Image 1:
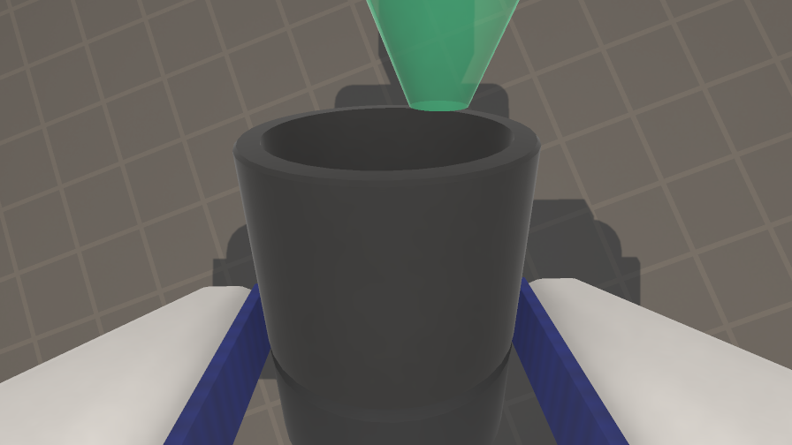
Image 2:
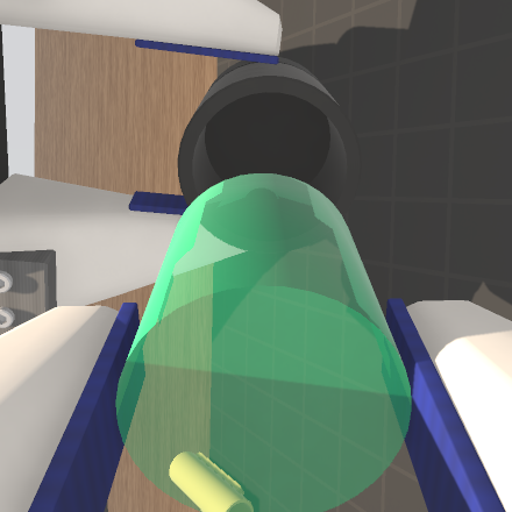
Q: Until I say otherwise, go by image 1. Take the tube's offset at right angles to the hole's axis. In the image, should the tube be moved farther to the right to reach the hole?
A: No
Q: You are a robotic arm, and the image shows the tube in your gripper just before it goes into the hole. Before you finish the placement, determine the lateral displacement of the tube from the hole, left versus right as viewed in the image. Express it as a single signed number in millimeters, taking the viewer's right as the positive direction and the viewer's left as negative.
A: +5.6 mm
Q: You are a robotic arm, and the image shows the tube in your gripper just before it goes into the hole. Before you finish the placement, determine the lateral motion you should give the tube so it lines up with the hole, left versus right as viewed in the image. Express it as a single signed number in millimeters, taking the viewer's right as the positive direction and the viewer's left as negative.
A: -5.6 mm
